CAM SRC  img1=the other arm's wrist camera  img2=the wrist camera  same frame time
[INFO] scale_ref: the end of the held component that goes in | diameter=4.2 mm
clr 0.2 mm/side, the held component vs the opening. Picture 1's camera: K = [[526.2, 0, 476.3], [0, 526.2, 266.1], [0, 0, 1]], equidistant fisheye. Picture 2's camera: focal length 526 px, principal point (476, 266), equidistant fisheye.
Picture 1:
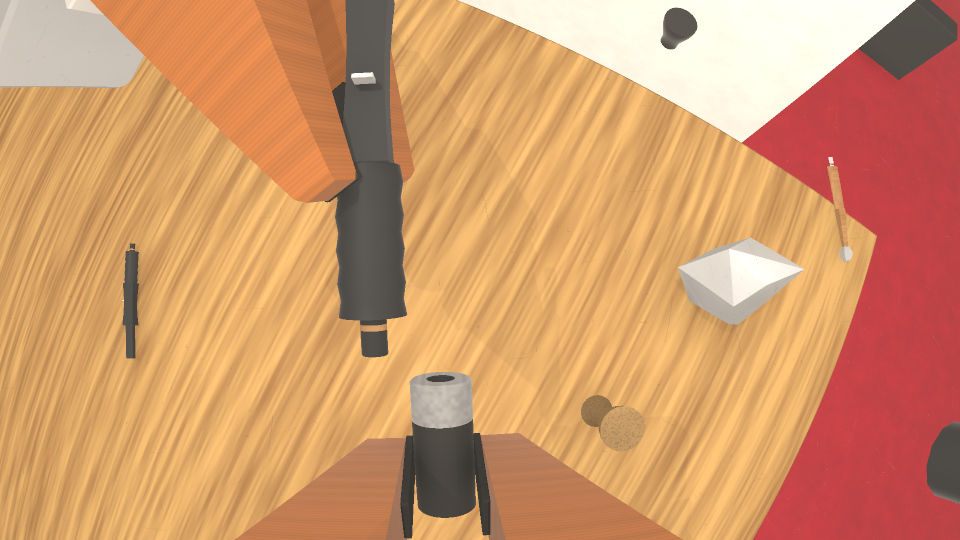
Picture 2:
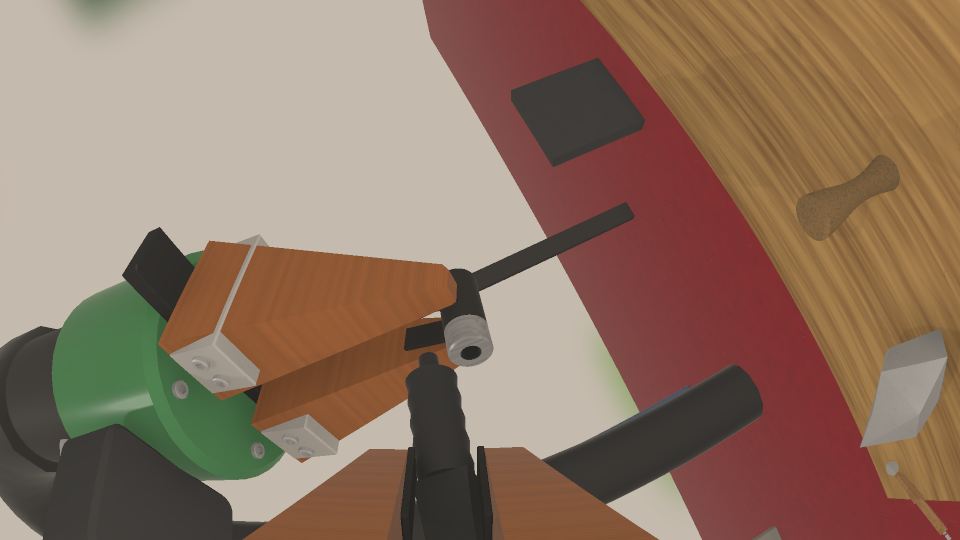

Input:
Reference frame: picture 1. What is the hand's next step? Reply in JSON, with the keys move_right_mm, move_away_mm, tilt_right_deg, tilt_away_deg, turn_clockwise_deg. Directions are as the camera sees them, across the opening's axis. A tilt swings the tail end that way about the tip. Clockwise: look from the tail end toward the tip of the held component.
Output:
{"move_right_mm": 10.4, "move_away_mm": 6.2, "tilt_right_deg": 0, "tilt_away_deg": 0, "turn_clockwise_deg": 0}
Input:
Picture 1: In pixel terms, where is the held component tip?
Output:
(375, 354)
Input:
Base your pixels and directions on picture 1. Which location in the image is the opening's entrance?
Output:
(440, 378)
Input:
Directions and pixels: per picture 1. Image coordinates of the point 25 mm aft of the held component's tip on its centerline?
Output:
(369, 192)
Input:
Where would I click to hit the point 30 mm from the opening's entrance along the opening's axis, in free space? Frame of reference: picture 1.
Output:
(434, 199)
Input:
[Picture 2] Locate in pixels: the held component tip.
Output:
(428, 358)
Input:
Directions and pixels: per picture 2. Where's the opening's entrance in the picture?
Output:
(471, 352)
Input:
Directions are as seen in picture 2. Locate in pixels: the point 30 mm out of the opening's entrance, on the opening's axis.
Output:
(496, 467)
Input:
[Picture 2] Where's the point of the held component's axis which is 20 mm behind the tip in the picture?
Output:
(440, 439)
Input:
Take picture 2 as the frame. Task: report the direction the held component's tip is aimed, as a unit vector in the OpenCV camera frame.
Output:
[-0.17, -0.63, 0.76]
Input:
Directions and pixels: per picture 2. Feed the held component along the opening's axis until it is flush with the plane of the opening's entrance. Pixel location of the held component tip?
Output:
(425, 338)
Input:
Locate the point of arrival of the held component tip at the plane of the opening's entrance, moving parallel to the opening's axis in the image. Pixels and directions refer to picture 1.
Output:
(377, 390)
